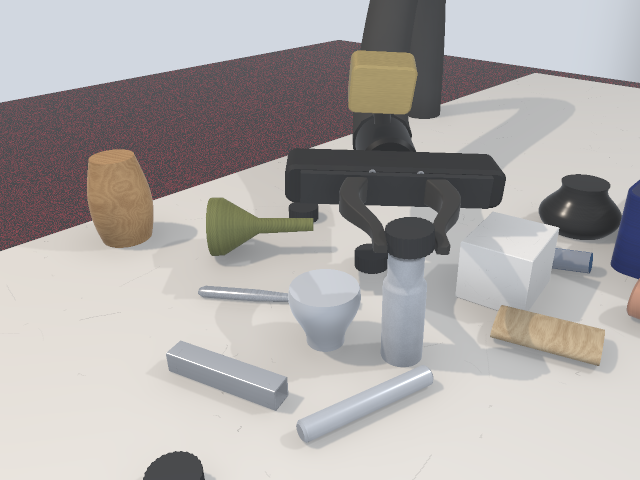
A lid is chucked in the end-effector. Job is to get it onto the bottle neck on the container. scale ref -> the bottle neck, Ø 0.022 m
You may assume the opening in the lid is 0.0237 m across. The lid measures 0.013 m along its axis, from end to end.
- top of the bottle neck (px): [406, 252]
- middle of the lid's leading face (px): [410, 247]
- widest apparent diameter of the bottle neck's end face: 36 px
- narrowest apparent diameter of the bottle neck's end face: 17 px
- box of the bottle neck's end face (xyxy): [388, 244, 424, 261]
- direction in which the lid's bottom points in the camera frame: [0.08, 0.88, 0.47]
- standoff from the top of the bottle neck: 4.5 mm
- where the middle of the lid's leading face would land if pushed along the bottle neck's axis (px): [409, 253]
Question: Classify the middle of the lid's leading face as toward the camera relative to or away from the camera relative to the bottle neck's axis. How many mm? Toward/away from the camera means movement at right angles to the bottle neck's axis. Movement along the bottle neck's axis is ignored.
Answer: toward, 1.2 mm
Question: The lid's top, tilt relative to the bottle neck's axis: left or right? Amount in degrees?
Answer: left, 3.4°
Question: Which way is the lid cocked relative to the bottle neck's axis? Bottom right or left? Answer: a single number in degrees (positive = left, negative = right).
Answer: -3.4
